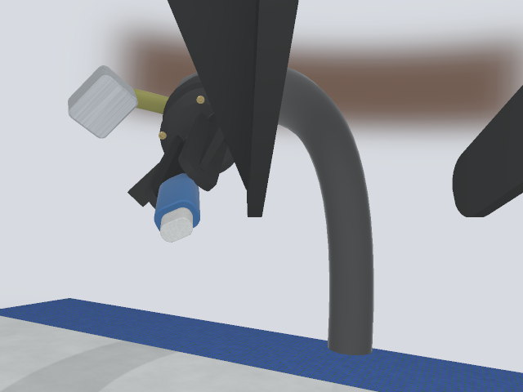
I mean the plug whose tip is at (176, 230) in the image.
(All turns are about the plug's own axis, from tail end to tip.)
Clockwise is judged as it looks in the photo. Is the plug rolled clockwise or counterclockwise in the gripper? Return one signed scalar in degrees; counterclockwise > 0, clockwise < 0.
-19.7
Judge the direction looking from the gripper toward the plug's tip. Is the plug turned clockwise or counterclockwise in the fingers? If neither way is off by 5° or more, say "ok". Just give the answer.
Counterclockwise
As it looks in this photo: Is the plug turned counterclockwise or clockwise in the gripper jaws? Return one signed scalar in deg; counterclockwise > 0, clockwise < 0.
-19.7
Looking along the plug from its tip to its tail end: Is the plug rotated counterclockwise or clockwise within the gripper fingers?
Clockwise
